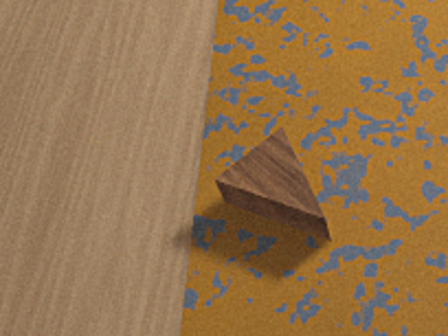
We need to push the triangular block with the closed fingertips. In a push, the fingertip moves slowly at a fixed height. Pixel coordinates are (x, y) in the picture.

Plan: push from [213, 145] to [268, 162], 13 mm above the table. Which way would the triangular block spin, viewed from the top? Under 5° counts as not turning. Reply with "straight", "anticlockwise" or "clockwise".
clockwise
